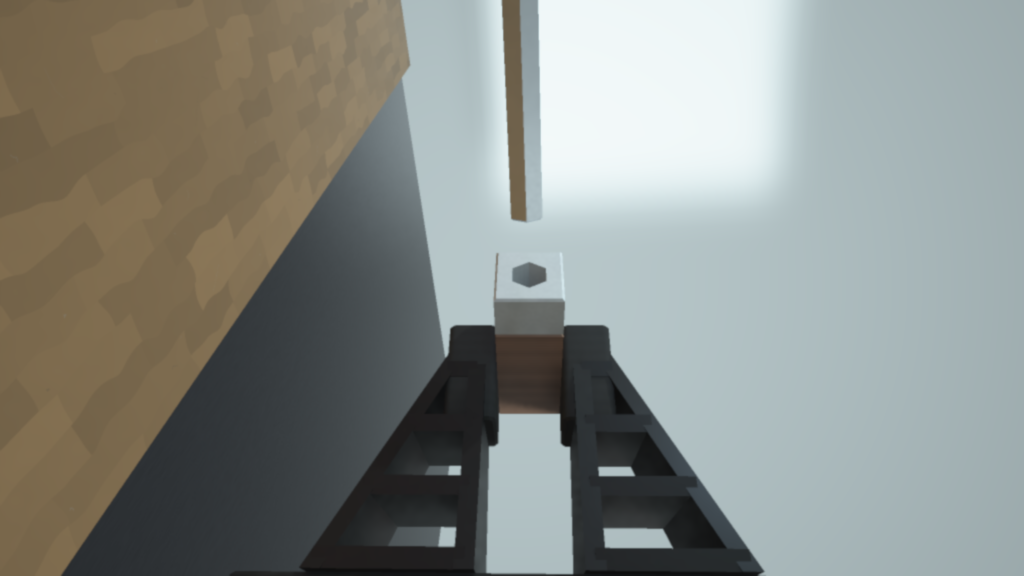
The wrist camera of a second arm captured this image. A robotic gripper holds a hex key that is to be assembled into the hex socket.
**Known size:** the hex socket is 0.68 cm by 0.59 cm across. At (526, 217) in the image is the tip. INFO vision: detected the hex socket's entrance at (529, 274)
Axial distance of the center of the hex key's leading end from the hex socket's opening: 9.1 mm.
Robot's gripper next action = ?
Tilt the hex key's rear end 16 degrees toward the viewer, pivoting on its tip. Move the hex key 4.3 mm toward the viewer. Then slide it straight in.
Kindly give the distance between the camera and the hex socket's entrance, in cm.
10.6 cm
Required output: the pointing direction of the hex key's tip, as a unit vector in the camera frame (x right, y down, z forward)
[0.04, 0.90, 0.44]
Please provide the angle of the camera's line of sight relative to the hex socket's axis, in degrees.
49 degrees
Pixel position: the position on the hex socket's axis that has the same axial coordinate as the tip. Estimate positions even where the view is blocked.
(529, 232)
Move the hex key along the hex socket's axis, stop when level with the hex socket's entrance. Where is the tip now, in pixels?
(527, 258)
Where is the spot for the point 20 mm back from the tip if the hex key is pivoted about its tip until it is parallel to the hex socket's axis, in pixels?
(526, 105)
